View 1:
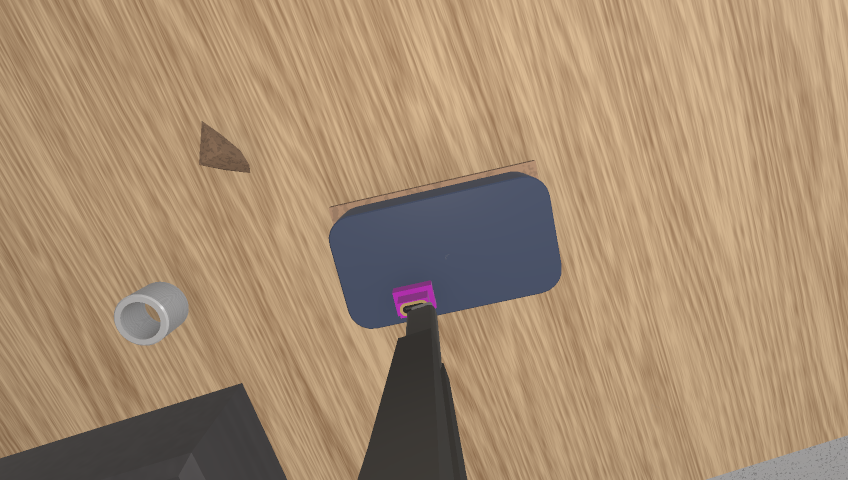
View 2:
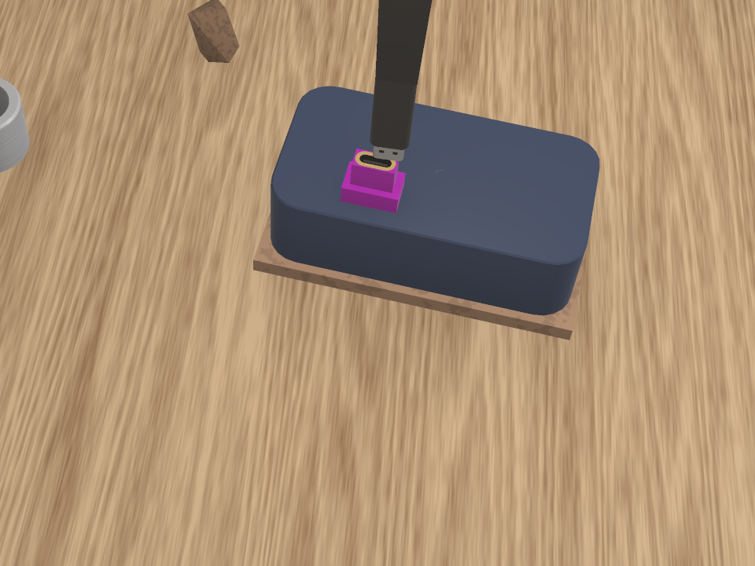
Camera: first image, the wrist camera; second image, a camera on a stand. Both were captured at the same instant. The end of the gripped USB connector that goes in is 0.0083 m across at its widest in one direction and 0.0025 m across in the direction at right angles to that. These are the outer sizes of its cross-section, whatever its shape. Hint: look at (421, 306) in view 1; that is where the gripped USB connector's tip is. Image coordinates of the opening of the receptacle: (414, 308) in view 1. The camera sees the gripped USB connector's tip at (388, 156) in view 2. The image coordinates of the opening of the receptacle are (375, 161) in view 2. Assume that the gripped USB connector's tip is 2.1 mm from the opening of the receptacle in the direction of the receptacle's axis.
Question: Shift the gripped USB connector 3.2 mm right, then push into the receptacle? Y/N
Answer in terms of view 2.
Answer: No. That move goes the wrong way. Tilt the gripped USB connector's tail end 2° away from the camera, pivoting on its tip. Turn it 6° clockwise, as seen from its tail end. Shift the gripped USB connector 3.2 mm left. Then push it straight in.
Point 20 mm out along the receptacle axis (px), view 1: (412, 329)
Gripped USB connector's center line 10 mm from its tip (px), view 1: (422, 318)
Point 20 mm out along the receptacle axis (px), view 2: (380, 109)
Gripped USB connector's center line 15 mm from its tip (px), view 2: (392, 119)
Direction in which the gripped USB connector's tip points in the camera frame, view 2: [-0.06, 0.56, 0.83]
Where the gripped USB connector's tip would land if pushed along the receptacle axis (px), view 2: (387, 162)
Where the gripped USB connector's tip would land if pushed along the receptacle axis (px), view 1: (421, 304)
